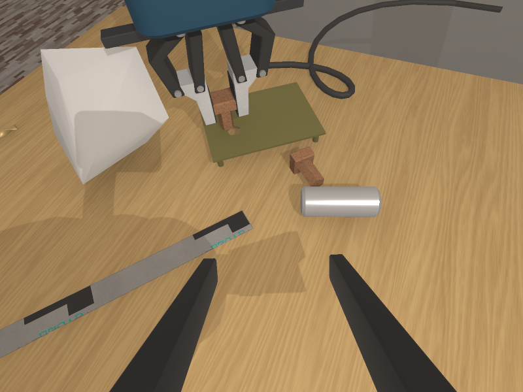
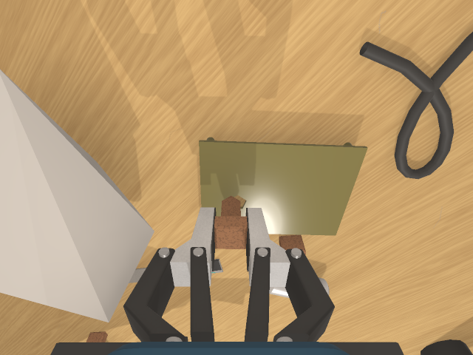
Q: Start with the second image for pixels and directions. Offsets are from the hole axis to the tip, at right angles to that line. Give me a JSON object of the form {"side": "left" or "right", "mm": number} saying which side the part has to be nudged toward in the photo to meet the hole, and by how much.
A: {"side": "right", "mm": 4.0}
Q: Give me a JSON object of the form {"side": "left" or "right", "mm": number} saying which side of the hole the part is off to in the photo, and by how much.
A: {"side": "left", "mm": 4.0}
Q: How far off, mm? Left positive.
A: 4.0 mm
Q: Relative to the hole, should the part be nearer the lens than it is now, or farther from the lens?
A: Farther
